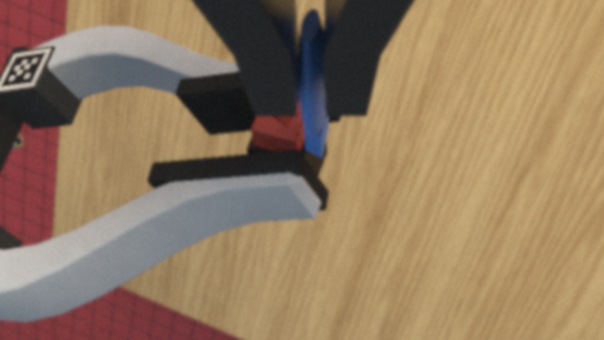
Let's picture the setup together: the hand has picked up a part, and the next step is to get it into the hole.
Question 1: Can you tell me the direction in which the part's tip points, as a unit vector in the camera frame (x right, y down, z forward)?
[0.00, 0.58, 0.82]
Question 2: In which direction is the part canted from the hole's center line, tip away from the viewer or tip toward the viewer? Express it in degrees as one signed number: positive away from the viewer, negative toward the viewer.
0
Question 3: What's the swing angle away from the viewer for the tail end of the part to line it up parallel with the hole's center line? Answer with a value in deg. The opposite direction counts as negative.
0
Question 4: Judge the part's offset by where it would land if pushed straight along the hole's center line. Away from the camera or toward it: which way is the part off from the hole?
toward
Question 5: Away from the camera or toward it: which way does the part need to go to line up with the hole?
away
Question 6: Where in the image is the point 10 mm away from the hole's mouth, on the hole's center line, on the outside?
(281, 84)
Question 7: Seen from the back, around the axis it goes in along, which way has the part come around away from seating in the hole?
Counterclockwise
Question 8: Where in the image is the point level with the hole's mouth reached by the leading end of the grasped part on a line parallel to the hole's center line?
(317, 142)
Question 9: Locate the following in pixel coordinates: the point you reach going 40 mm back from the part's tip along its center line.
(310, 39)
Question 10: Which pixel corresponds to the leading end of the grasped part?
(317, 141)
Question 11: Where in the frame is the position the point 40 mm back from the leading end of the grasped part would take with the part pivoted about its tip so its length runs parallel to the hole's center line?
(311, 39)
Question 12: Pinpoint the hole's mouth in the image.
(284, 107)
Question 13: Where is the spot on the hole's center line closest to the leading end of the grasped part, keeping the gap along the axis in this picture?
(284, 106)
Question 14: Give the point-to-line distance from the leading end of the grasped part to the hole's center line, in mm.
12 mm
